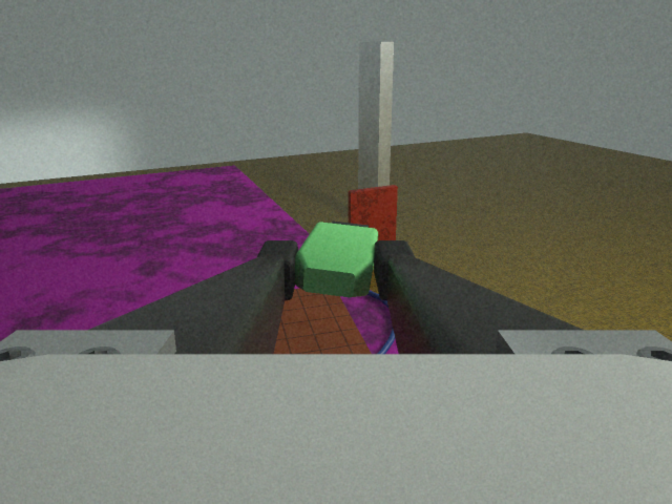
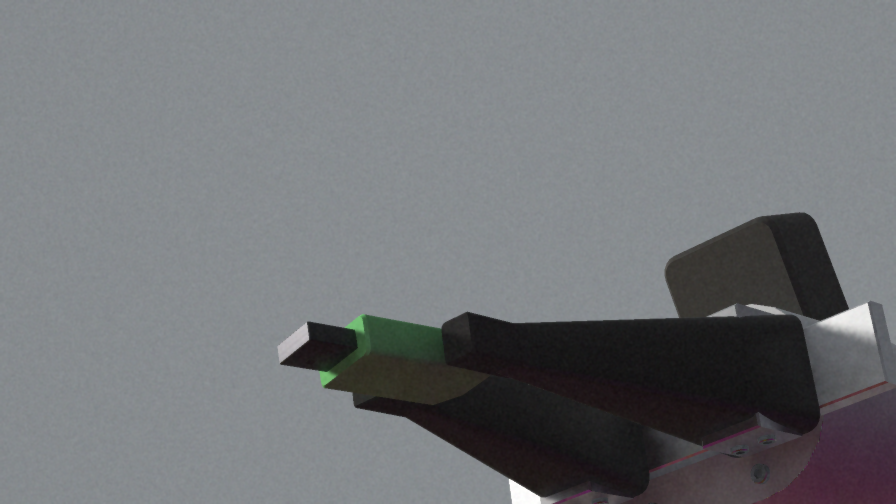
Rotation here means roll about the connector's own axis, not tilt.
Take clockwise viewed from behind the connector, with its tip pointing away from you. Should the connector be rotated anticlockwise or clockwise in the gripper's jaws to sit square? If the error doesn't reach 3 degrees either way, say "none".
Anticlockwise

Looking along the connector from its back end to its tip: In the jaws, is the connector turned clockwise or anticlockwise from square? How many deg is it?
4.9 degrees clockwise

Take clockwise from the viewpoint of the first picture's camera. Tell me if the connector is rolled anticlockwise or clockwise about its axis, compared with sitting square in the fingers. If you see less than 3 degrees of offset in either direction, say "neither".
Clockwise

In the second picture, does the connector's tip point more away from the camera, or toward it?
Toward

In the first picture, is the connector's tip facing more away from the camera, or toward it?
Away
